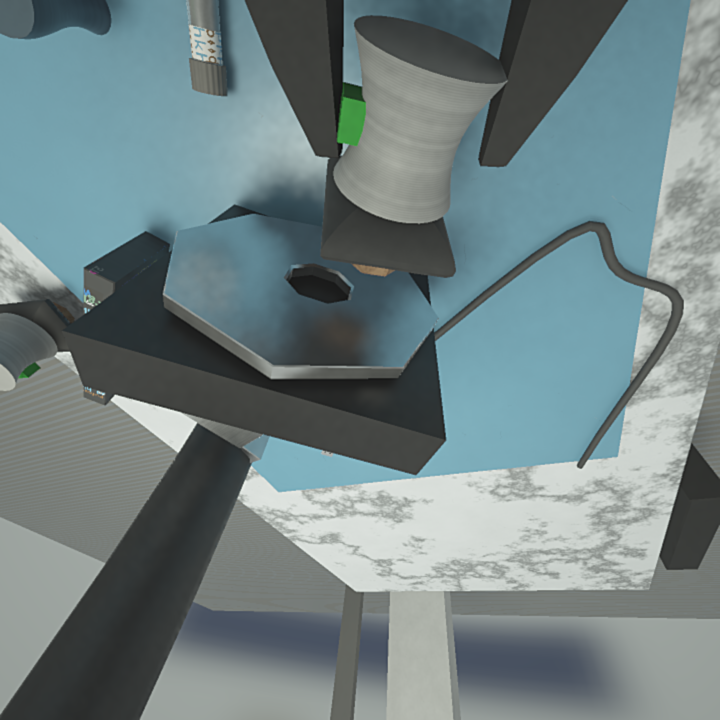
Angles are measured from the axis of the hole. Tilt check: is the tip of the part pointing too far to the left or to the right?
right
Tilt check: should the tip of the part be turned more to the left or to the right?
left
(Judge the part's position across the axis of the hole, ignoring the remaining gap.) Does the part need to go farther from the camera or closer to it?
Closer to the camera, by 3 mm.
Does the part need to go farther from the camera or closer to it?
Closer to the camera, by 3 mm.
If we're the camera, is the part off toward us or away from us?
away from us
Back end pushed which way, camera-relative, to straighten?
Away from the camera.
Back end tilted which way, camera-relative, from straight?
Toward the camera.
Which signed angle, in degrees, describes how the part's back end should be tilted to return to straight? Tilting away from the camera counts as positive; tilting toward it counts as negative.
+14°
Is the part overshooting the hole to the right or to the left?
right
